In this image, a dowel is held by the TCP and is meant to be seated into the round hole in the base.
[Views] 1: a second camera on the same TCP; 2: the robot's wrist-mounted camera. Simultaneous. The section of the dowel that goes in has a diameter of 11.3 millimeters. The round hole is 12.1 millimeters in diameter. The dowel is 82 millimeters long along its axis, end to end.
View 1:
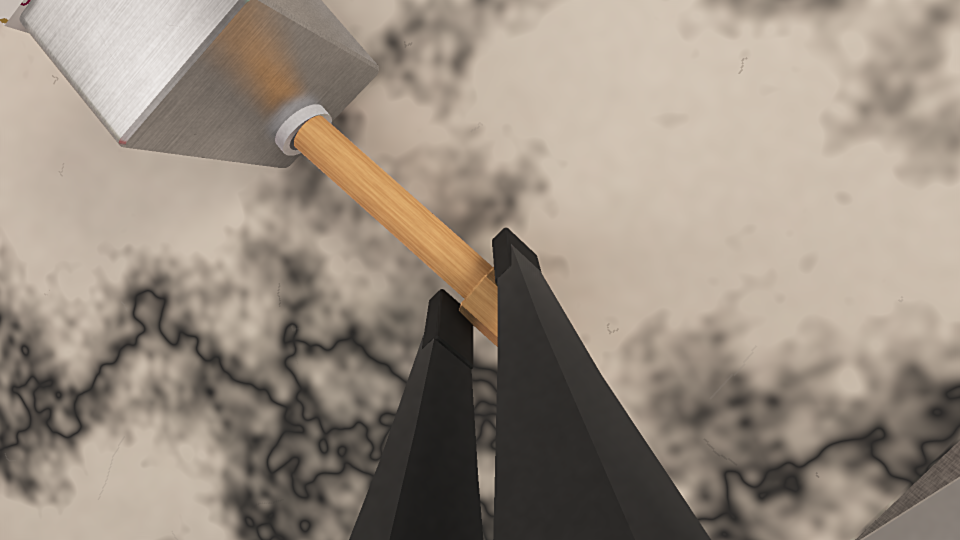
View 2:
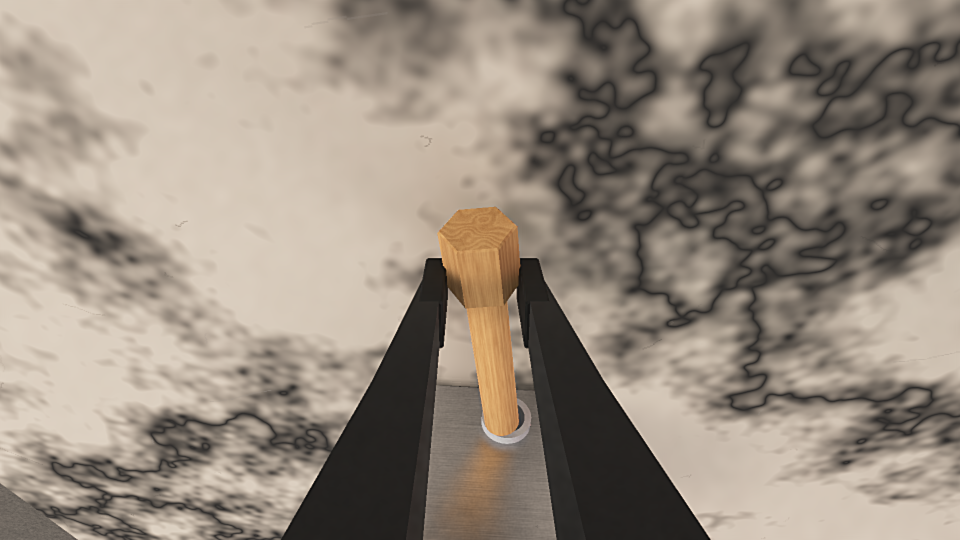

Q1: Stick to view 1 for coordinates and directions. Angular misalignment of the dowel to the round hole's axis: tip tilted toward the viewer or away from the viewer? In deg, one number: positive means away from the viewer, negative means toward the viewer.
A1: 1
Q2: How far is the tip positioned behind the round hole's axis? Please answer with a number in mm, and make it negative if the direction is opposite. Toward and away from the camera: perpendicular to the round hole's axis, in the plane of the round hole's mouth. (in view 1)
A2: -3
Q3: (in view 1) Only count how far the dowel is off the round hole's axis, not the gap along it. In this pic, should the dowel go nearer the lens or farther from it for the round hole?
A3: Farther
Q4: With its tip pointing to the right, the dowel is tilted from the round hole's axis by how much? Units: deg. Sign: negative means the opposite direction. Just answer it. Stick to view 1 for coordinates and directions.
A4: -8
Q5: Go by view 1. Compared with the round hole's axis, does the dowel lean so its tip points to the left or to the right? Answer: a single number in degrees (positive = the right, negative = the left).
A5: -8
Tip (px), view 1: (309, 132)
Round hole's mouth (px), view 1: (307, 135)
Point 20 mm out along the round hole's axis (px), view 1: (353, 188)
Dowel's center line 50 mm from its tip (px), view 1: (444, 252)
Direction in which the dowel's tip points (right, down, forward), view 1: [-0.74, -0.66, 0.10]
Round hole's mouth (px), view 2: (506, 416)
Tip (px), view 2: (501, 421)
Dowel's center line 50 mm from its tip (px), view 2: (488, 317)
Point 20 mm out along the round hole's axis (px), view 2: (510, 380)
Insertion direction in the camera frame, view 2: [-0.03, 0.72, 0.69]
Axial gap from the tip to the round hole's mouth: 1 mm
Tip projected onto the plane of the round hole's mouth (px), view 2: (501, 422)
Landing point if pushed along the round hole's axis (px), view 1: (307, 129)
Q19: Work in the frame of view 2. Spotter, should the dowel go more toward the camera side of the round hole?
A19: No
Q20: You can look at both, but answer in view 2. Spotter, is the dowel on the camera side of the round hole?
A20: Yes
